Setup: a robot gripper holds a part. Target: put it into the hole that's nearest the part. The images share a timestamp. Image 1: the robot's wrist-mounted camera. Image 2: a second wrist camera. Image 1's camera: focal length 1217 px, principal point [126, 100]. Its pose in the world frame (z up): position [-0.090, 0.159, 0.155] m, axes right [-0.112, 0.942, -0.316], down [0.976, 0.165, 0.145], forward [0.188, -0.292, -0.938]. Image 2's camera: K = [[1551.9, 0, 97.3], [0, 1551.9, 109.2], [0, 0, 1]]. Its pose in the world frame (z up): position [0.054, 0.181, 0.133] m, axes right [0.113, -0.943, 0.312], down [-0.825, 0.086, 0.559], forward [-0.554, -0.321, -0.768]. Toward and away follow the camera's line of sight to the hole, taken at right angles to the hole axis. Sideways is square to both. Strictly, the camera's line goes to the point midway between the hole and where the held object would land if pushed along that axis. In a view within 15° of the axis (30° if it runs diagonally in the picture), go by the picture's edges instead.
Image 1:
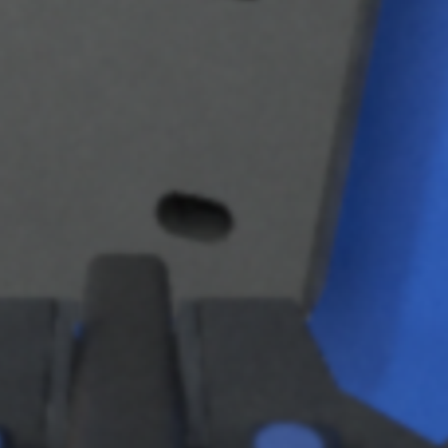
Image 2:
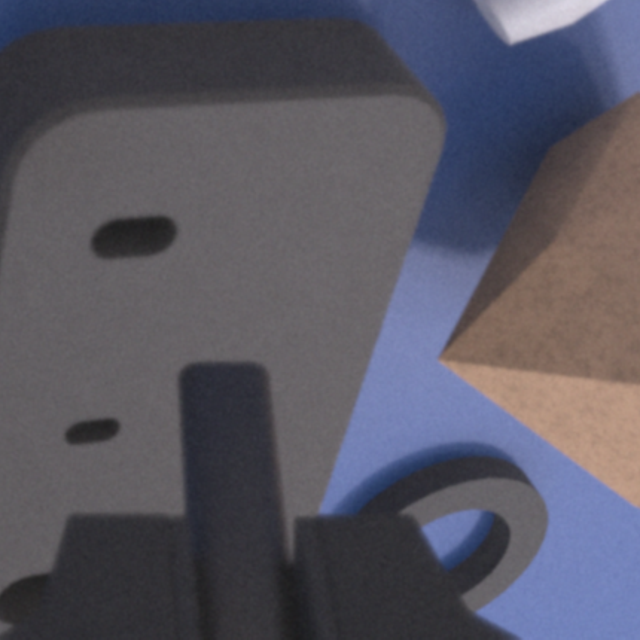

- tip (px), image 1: [126, 273]
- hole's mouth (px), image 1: [194, 217]
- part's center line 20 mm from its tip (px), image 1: [126, 338]
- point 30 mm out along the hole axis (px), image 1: [114, 289]
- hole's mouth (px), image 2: [134, 237]
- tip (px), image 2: [223, 376]
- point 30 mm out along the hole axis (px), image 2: [241, 440]
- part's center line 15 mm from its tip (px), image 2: [234, 501]
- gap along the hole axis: 22.5 mm
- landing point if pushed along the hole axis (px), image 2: [144, 230]
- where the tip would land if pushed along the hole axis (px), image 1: [184, 222]

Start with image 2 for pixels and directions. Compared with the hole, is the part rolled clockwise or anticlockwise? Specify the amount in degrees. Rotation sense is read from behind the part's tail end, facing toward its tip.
9° anticlockwise

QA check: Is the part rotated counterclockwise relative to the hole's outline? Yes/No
Yes
